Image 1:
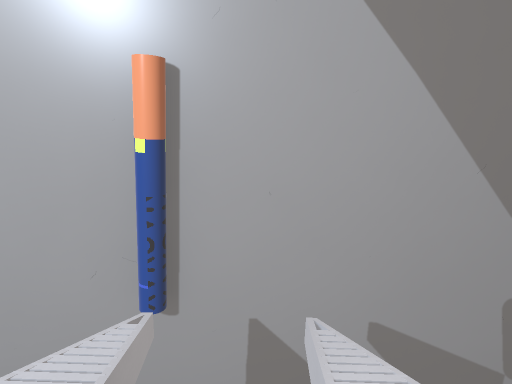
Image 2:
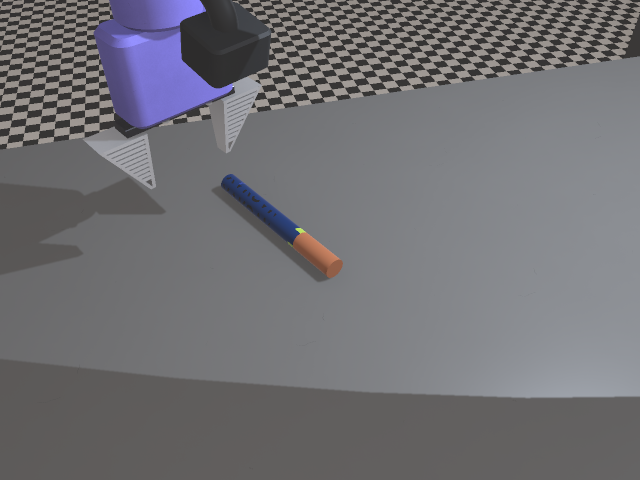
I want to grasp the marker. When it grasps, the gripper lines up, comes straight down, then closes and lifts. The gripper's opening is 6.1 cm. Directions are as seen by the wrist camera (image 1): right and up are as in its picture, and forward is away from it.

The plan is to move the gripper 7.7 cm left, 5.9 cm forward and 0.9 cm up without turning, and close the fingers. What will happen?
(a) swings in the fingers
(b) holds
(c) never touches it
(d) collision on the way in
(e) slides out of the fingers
d
